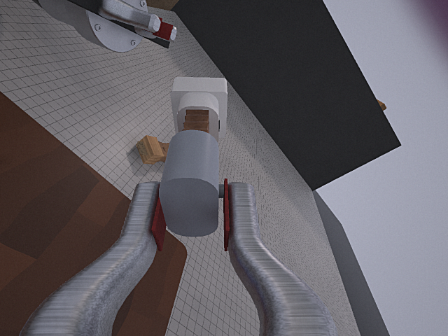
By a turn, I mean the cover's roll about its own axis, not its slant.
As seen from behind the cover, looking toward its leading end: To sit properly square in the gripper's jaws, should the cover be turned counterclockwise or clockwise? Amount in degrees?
0 degrees
